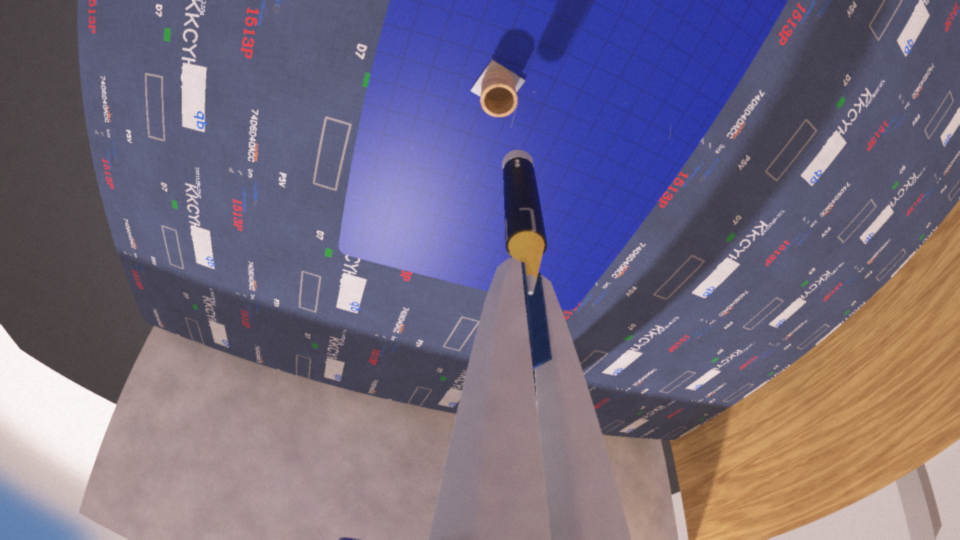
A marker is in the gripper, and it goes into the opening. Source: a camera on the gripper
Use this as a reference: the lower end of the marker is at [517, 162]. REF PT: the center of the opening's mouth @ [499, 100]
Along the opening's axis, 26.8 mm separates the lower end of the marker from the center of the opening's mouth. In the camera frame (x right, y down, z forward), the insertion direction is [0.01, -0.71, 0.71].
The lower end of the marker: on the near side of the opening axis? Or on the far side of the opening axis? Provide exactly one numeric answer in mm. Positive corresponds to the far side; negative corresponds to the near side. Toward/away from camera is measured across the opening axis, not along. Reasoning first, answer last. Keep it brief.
Leading end at [517, 162], opening at [499, 100]
Gap along the axis ≈ 26.8 mm
Pushed straight in, it lands at [514, 140]
Its miss has a component of 41.5 px to the far side
Scale that way ≈ 1.54 px/mm
Offset = 41.5 / 1.54 = 26.9 mm
=> 26.9

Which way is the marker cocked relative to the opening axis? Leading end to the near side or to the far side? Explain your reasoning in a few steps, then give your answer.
If it were straight, the marker would be seen about 30° from end-on
It's seen about 27° from end-on
Its back end leans 30 - 27 = 3° to the near side, so its leading end points to the far side
=> far side

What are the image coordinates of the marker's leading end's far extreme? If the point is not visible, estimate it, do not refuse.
[518, 174]

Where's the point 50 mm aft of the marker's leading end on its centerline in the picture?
[523, 213]

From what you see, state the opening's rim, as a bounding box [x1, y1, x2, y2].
[484, 87, 514, 114]

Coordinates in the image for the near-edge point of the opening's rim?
[497, 87]

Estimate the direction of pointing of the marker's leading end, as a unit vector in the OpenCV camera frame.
[0.03, -0.67, 0.75]

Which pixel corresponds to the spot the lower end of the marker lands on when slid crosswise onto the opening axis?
[500, 119]

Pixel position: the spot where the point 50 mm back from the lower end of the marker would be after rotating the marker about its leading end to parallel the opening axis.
[524, 218]
